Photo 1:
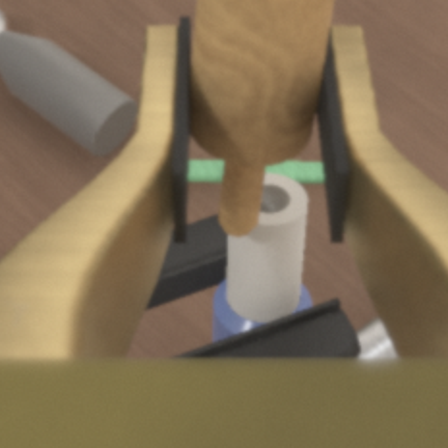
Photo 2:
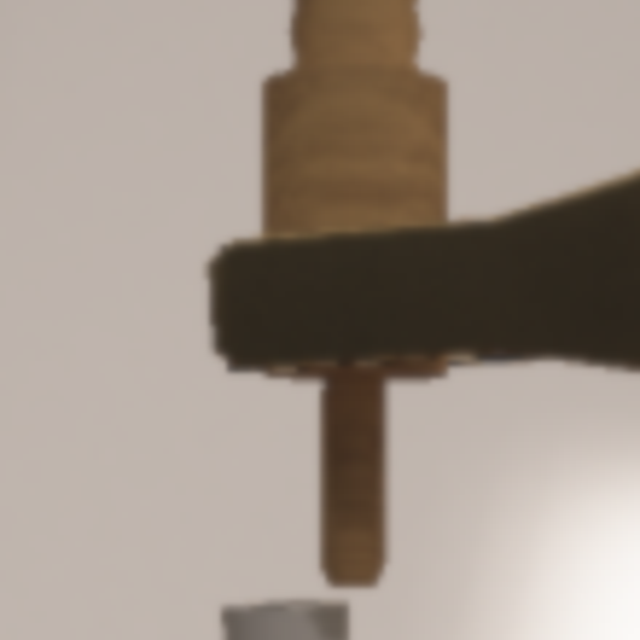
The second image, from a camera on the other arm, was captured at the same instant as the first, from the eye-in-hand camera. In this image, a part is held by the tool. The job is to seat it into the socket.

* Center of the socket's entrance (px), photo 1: x=268, y=198
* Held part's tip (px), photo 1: x=237, y=226
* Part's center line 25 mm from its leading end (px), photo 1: x=261, y=28
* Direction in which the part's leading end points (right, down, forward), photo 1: [-0.08, 0.79, 0.61]
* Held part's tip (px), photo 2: x=352, y=588
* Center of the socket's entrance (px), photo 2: x=284, y=604
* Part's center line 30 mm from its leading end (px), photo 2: x=355, y=125
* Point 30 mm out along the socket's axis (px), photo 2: x=264, y=153
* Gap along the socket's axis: 0.0012 m
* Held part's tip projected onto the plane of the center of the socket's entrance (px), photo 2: x=353, y=606
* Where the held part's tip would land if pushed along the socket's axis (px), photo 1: x=236, y=235

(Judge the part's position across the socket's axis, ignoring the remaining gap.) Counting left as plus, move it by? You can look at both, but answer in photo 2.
4.4 mm

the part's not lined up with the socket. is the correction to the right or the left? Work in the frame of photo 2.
to the left

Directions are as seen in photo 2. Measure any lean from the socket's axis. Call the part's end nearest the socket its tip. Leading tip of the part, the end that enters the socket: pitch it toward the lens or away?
Away

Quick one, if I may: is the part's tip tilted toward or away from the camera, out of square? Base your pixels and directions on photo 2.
Toward

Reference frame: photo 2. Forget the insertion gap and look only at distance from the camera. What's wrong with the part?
Too close to the camera.

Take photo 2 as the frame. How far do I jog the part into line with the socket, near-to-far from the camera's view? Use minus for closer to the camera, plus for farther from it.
+5.0 mm
